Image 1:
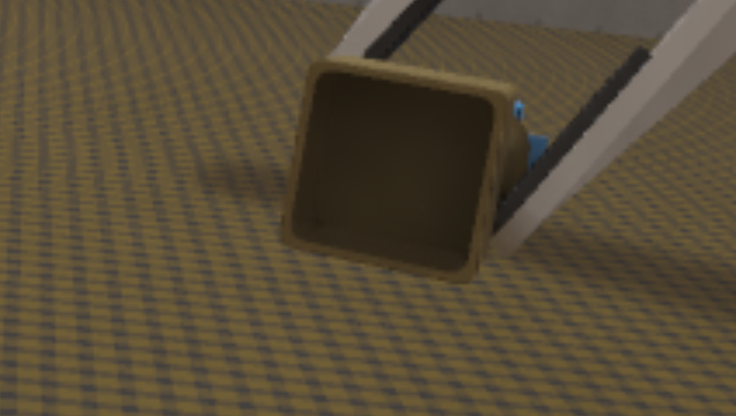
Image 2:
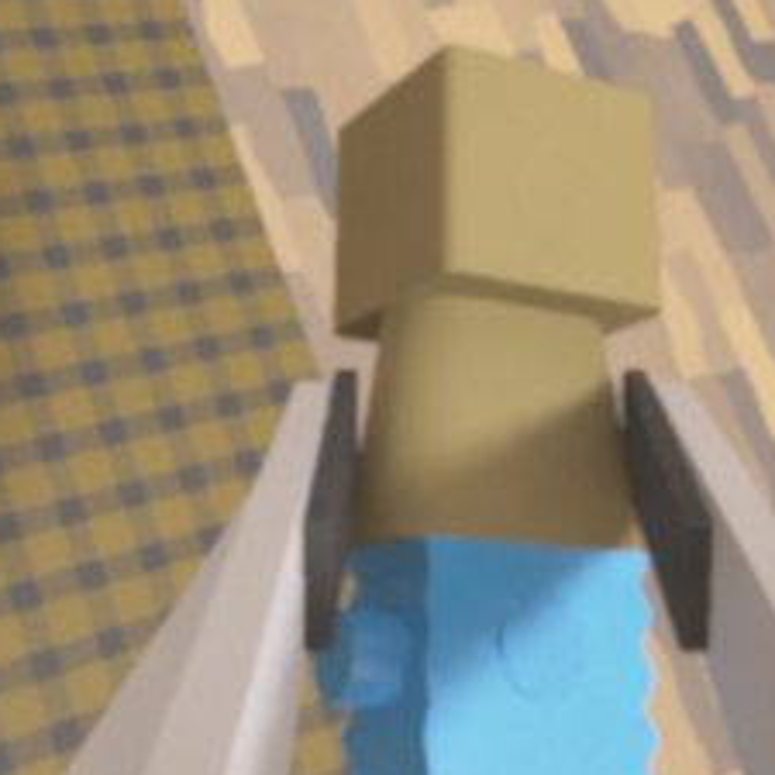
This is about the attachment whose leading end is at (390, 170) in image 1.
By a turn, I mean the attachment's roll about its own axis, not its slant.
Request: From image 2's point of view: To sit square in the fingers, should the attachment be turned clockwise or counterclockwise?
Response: counterclockwise
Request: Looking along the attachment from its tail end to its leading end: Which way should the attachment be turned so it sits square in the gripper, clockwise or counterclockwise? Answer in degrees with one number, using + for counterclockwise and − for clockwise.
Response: 29.9
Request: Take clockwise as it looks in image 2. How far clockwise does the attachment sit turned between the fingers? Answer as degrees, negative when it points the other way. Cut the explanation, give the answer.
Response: 29.9
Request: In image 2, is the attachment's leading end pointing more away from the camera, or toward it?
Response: away
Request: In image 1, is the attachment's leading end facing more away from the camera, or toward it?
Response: toward
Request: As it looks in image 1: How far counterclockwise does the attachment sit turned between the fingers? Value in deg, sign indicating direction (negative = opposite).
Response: 29.9
